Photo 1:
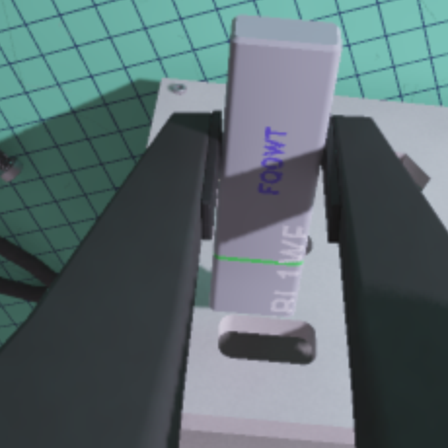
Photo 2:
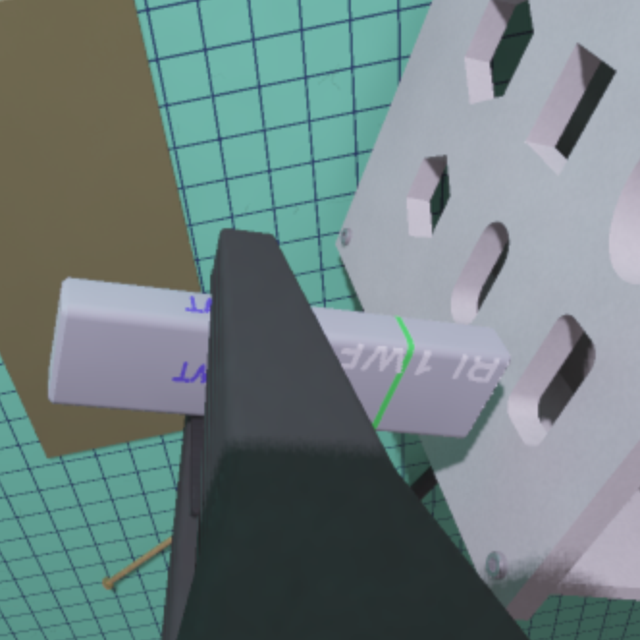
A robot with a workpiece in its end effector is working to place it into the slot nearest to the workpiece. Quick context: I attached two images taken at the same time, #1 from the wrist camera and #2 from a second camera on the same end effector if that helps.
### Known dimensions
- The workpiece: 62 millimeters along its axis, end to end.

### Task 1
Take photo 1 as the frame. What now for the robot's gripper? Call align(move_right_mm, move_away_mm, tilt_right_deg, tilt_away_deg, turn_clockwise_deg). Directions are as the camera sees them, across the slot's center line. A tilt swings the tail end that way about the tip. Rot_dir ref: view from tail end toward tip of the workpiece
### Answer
align(4.3, -2.2, 1, 1, 0)
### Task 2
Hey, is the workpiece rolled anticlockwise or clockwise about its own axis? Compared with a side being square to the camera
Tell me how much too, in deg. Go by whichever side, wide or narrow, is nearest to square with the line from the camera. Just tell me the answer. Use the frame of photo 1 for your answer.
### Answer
4° anticlockwise
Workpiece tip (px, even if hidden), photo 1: (251, 300)
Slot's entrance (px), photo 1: (267, 339)
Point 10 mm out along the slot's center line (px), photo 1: (273, 306)
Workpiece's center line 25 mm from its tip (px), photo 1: (263, 209)
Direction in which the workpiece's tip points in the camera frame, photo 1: [-0.08, 0.79, 0.61]
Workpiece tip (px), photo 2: (480, 384)
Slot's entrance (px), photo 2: (548, 381)
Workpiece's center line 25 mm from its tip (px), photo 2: (322, 368)
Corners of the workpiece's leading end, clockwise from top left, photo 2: (494, 330), (512, 358), (466, 436), (451, 406)
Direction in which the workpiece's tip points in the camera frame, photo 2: [0.97, 0.10, 0.22]
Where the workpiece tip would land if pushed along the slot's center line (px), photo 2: (527, 390)
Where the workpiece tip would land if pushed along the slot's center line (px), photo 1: (247, 326)
